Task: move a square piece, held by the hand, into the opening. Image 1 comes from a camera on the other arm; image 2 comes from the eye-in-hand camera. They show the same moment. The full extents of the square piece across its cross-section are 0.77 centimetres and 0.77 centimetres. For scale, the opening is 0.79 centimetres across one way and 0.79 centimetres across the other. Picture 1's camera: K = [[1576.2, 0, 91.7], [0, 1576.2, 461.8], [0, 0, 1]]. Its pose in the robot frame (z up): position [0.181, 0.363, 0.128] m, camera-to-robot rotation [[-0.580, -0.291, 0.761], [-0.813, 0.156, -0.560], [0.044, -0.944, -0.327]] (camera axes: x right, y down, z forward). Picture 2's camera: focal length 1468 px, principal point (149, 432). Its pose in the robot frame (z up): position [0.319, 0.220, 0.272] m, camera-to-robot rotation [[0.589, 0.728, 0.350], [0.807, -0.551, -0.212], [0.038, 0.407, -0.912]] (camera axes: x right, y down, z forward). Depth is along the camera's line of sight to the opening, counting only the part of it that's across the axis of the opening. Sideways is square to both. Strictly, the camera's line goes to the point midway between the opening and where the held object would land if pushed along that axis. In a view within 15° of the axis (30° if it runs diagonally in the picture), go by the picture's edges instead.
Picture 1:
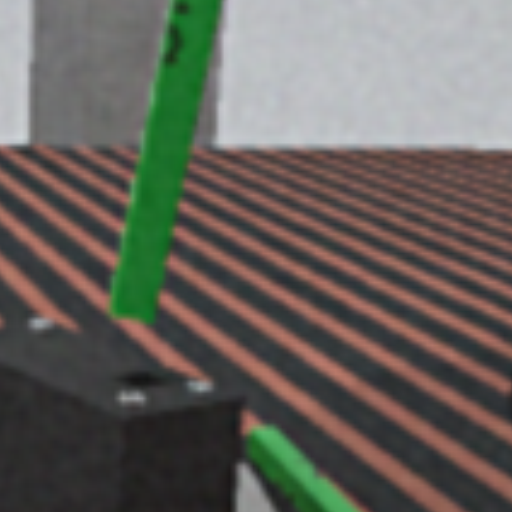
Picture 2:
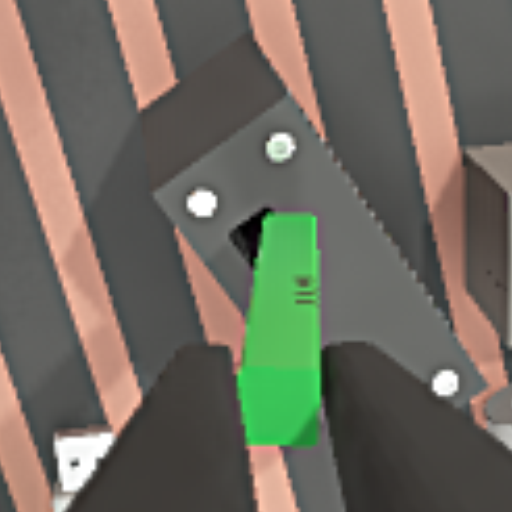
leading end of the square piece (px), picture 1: (131, 312)
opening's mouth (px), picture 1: (142, 380)
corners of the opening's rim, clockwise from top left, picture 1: (110, 377), (146, 371), (174, 382), (138, 388)
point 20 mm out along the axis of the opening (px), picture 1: (149, 265)
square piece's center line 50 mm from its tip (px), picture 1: (194, 10)
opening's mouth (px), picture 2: (261, 239)
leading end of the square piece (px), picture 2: (289, 241)
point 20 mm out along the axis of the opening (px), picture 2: (276, 279)
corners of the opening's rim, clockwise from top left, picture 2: (226, 234), (268, 204), (297, 244), (255, 273)
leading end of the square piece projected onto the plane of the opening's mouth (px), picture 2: (279, 217)
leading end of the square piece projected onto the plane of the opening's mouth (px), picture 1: (127, 384)
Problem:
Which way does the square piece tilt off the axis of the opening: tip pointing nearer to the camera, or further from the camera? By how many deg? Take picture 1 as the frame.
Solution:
further, 5.5°
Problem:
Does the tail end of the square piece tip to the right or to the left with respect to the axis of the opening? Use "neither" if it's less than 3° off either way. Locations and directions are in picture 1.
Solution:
right
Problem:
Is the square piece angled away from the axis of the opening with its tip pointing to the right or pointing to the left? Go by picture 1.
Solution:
left
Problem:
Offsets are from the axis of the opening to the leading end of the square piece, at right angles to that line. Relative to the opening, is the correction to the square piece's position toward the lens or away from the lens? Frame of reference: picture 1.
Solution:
Away from the lens
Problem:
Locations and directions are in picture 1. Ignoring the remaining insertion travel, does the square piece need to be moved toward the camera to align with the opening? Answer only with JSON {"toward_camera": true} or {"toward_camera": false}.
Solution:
{"toward_camera": false}
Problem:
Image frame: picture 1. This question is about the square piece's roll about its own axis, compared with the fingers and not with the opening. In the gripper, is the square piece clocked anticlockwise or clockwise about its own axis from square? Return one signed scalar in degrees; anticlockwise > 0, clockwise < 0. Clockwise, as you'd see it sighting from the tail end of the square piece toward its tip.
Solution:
-0.5
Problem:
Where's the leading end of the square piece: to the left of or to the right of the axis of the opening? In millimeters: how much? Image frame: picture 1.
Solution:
left, 2 mm
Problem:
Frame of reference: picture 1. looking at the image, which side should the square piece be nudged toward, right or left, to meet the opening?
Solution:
right
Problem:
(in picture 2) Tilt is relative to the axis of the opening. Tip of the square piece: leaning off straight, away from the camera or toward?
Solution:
Away
